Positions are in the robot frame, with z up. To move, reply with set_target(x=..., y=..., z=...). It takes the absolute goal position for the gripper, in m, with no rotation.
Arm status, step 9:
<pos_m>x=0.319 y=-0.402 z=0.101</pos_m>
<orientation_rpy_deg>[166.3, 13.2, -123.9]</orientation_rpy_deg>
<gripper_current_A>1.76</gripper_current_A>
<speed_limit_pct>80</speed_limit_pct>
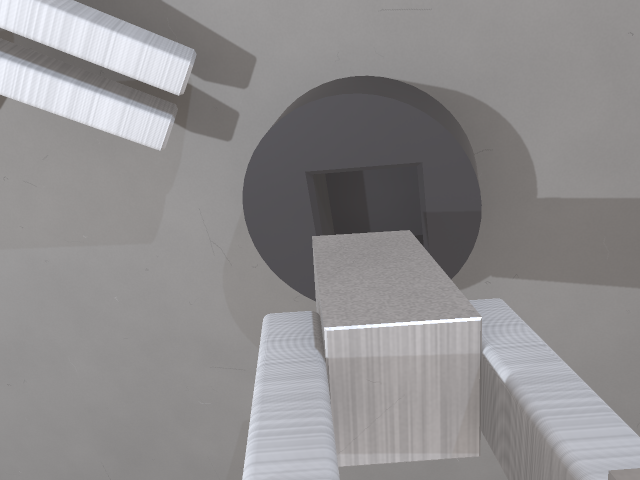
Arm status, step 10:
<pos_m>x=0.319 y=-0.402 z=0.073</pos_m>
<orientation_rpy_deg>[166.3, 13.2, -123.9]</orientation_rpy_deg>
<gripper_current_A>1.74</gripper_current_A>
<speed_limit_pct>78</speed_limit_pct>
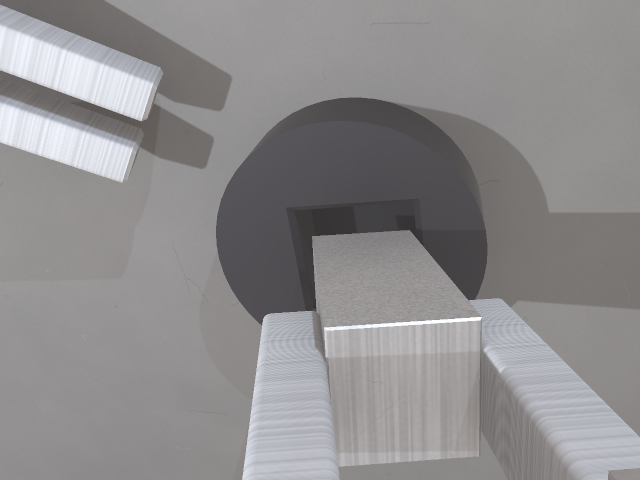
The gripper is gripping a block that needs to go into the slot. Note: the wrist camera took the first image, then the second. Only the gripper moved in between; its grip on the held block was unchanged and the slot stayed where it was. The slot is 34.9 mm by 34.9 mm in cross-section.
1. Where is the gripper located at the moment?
x=0.319 y=-0.402 z=0.073

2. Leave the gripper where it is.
set_target(x=0.319, y=-0.402, z=0.073)
